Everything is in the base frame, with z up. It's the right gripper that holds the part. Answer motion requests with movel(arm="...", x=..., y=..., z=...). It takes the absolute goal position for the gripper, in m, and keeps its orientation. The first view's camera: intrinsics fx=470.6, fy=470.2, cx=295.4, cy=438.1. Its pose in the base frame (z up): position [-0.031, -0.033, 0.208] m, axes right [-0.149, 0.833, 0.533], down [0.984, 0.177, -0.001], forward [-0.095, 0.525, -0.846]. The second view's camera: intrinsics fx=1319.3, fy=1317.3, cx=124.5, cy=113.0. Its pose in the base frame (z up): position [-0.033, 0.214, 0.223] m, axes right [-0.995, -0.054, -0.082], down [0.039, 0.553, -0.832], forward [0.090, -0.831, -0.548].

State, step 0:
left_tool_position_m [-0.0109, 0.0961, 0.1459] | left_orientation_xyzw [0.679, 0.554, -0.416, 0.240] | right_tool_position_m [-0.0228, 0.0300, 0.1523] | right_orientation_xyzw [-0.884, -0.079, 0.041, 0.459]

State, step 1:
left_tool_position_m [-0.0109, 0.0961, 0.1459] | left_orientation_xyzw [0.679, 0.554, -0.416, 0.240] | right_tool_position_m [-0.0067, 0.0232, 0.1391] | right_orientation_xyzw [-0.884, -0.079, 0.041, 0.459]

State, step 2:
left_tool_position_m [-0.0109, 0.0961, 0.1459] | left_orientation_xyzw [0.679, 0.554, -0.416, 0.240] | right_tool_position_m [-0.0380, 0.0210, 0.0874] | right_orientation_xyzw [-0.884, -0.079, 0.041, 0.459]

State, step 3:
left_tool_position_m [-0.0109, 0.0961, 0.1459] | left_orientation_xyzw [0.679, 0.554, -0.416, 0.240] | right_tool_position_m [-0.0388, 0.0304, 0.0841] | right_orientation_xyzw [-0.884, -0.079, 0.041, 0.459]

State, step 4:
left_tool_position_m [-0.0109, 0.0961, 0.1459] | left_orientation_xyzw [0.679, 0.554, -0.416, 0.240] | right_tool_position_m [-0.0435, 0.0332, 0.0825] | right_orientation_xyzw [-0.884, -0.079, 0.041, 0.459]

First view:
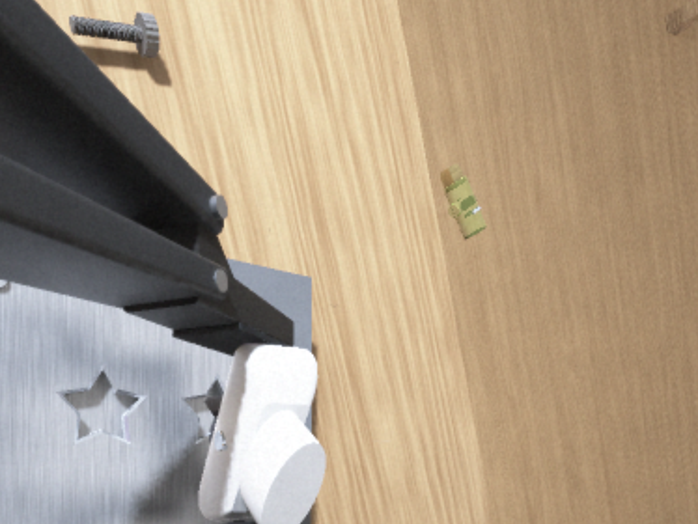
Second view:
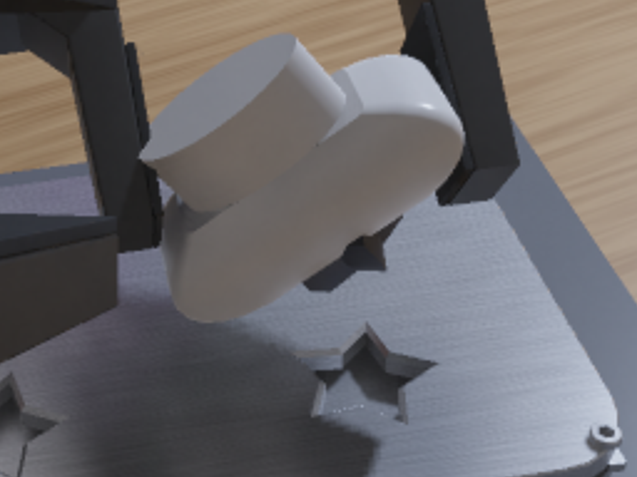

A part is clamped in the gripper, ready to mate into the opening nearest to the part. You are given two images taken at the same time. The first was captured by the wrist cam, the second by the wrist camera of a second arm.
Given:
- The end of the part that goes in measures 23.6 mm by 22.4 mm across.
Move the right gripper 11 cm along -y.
movel(arm="right", x=-0.0435, y=-0.0768, z=0.0825)

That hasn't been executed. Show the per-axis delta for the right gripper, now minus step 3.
[-0.0047, 0.0028, -0.0016]

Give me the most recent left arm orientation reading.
[0.679, 0.554, -0.416, 0.240]
